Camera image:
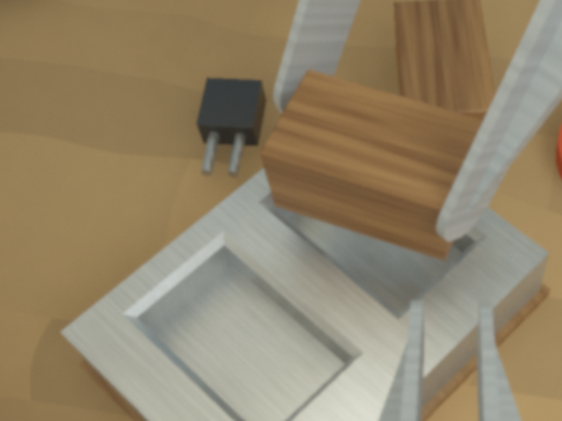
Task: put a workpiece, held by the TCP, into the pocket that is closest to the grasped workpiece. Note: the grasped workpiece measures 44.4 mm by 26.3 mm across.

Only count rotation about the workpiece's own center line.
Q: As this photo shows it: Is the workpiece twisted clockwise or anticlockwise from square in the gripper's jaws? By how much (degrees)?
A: 22° anticlockwise
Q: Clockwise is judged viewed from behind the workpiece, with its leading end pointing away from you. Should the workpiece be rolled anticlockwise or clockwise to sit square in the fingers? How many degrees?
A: 22° clockwise
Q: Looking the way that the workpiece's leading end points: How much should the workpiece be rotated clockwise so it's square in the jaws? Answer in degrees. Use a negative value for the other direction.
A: 22
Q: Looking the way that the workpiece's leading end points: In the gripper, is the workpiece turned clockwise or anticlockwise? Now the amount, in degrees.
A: 22° anticlockwise
